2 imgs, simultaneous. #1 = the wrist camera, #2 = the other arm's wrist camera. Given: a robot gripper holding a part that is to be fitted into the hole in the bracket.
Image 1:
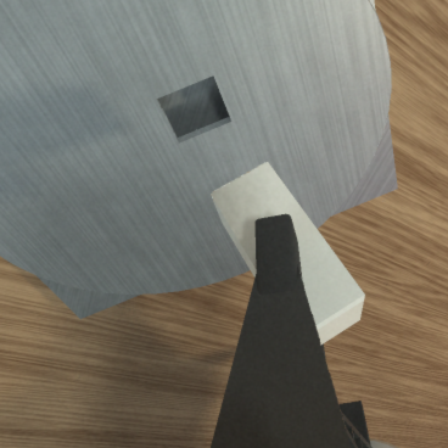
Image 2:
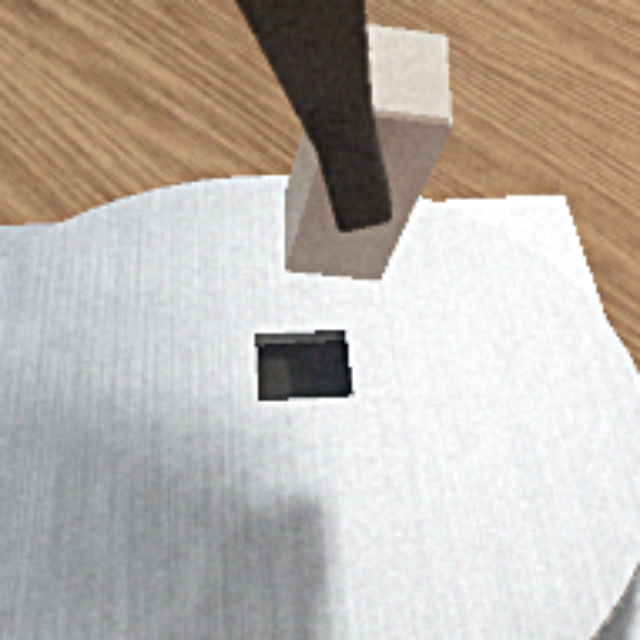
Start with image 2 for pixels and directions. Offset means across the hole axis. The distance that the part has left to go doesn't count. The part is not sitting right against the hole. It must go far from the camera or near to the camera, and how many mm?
Far from the camera, by 5 mm.
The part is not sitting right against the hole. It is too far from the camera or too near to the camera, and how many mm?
Too near to the camera, by 5 mm.
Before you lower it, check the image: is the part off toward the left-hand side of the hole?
No
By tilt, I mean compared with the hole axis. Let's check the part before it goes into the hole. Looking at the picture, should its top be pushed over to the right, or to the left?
Left
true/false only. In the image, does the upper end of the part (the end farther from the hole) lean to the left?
false
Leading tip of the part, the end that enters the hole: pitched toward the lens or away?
Away
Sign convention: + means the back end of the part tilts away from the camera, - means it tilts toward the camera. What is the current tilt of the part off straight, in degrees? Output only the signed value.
-15
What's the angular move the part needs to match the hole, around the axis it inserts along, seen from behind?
3 degrees counterclockwise
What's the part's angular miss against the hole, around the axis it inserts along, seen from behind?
3 degrees clockwise
